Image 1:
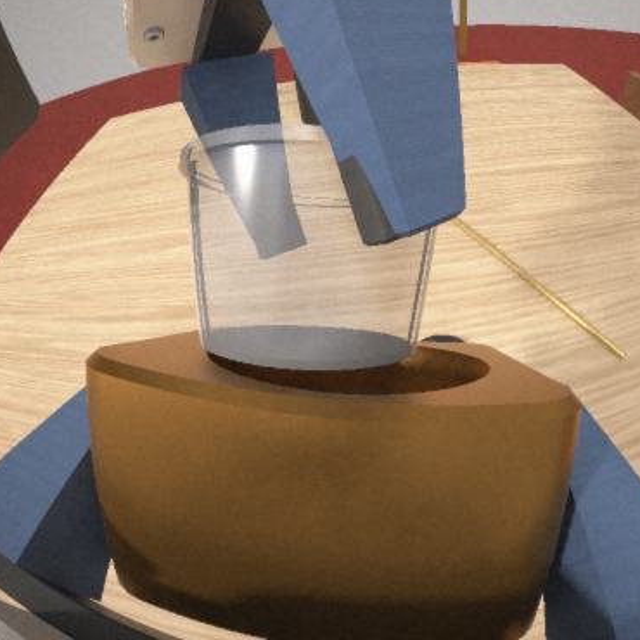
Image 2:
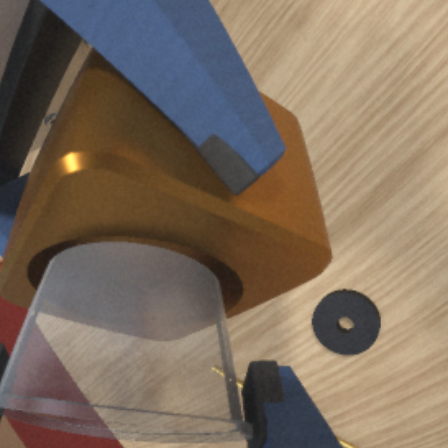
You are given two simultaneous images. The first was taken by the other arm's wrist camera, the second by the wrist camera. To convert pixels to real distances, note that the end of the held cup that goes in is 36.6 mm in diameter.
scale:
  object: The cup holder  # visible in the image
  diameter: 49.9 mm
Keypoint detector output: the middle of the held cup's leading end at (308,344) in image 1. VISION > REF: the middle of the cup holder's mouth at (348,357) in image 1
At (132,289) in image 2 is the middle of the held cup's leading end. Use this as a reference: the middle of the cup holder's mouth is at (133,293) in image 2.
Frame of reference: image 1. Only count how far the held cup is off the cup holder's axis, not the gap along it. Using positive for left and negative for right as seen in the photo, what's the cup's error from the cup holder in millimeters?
+7 mm

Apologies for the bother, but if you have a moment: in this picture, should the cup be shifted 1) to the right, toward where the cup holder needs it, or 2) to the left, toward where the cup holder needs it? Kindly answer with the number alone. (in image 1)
1

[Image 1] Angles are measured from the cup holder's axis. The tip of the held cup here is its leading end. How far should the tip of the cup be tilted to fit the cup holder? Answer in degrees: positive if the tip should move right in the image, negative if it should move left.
-2°

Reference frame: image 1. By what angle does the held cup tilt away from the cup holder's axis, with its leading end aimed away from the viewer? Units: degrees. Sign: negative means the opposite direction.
2

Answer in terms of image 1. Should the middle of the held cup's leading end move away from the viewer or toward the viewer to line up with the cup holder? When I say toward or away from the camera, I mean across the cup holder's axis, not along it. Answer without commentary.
Away

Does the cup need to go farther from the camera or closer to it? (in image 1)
Farther from the camera, by 3 mm.

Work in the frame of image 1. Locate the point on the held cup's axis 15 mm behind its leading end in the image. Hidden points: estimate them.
(311,258)

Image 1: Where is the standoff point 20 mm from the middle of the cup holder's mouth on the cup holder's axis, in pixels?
(354,247)

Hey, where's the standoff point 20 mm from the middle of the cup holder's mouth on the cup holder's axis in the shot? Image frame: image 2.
(126,379)

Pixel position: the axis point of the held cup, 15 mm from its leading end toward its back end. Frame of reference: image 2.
(124,358)

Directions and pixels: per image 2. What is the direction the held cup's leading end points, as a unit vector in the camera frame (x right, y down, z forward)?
[0.05, -0.78, 0.62]

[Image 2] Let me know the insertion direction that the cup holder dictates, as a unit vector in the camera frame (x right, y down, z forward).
[0.04, -0.80, 0.59]

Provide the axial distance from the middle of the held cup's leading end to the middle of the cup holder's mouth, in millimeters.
2

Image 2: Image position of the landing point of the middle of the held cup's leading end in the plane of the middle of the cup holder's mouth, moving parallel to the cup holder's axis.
(133,279)

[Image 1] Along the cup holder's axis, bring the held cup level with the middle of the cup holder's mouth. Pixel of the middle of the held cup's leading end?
(307,357)

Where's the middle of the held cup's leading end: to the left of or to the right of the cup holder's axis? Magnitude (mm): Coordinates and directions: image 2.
0 mm
